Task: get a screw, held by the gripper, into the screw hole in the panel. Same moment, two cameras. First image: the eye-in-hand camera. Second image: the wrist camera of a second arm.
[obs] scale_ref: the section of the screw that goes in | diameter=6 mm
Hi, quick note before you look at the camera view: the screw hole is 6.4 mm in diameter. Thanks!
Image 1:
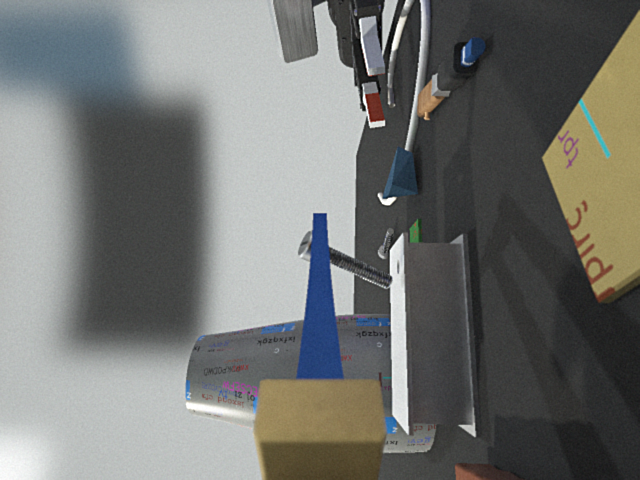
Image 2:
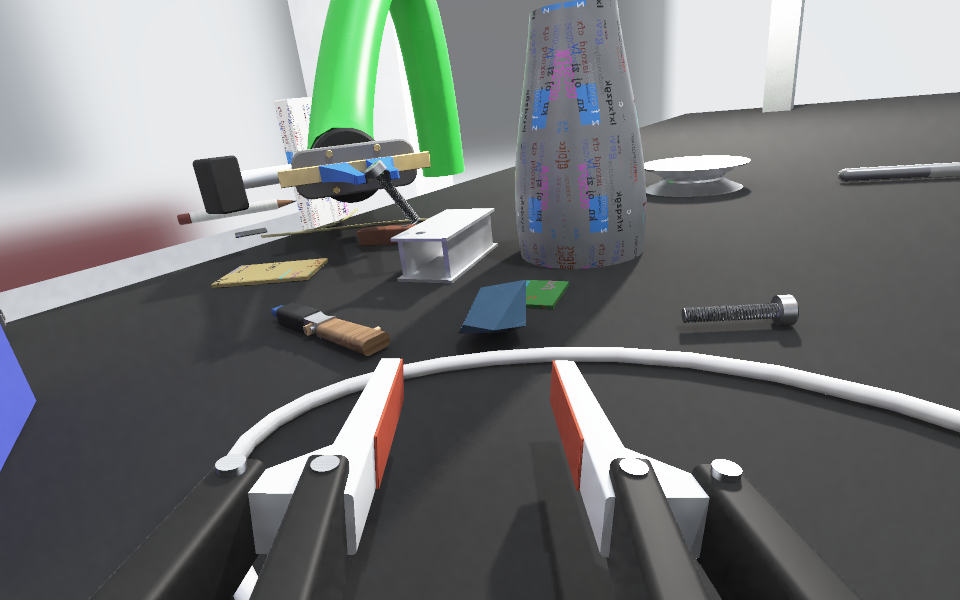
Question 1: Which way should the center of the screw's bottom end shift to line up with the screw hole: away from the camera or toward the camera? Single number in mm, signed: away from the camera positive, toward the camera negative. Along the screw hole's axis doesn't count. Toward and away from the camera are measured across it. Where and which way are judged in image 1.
7.0

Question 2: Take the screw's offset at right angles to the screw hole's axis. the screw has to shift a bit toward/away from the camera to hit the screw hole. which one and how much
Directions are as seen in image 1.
away, 7.0 mm

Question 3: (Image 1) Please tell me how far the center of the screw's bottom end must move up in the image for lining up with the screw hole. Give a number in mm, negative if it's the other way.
6.5

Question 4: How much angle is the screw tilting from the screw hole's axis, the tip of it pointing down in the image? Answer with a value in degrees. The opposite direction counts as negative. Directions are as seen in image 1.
21.3

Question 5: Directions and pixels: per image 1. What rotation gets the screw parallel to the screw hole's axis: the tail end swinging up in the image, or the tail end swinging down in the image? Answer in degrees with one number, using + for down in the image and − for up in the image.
21.3

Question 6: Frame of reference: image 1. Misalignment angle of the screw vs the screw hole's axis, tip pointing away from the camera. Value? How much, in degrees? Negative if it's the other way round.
21.7

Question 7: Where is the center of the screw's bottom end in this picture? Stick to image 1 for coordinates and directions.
x=388, y=282

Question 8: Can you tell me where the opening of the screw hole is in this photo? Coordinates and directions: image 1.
x=398, y=266

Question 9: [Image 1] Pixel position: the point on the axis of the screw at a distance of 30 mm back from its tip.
x=324, y=252

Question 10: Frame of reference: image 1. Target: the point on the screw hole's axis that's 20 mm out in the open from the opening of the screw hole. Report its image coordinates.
x=350, y=265

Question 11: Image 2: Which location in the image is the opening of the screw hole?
x=420, y=232

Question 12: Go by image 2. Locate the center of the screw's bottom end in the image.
x=416, y=221

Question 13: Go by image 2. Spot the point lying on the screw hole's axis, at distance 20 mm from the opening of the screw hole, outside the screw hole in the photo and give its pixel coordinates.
x=415, y=197

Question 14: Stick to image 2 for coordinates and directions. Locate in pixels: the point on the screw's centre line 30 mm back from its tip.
x=382, y=178

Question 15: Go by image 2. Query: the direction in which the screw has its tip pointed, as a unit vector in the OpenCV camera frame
[0.57, 0.71, 0.42]

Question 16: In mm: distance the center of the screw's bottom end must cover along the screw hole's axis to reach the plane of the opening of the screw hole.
5.0 mm

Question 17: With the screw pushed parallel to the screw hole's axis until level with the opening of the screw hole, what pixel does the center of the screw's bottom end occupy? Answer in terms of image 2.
x=417, y=229

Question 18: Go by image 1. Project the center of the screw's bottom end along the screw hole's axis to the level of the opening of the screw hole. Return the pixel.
x=401, y=282
